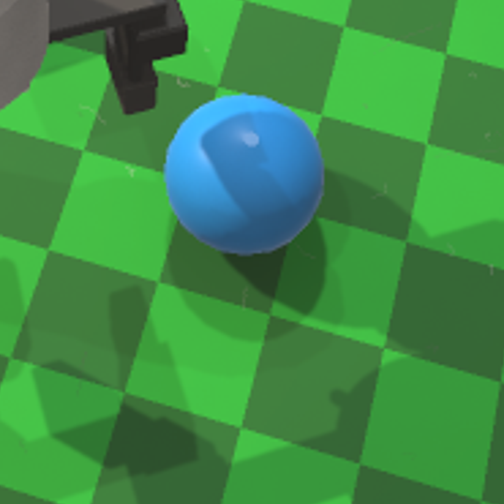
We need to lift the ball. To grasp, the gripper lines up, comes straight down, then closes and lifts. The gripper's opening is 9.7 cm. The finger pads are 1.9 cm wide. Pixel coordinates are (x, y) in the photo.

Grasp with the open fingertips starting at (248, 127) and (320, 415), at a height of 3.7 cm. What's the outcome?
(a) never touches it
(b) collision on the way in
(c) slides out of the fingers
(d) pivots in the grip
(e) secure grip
b
